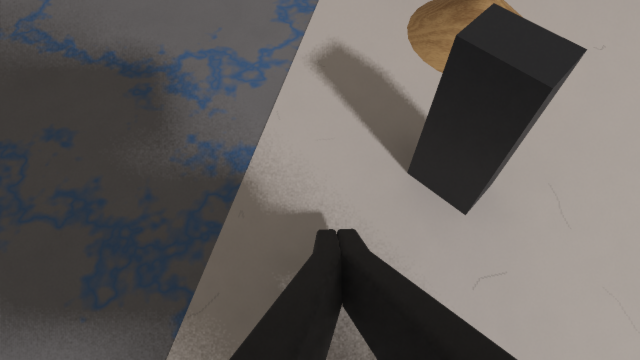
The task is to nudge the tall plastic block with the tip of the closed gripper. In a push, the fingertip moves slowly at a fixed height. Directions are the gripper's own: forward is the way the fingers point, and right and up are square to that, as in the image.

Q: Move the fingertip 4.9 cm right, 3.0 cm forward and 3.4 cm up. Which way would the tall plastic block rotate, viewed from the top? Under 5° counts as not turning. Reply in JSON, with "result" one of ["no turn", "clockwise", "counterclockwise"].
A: {"result": "clockwise"}

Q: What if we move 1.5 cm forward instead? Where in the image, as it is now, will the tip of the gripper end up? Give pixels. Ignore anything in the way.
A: (334, 242)

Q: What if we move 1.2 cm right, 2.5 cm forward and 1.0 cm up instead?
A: (359, 212)

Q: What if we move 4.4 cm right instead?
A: (451, 252)

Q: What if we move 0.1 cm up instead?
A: (336, 251)

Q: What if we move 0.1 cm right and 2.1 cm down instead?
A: (340, 307)
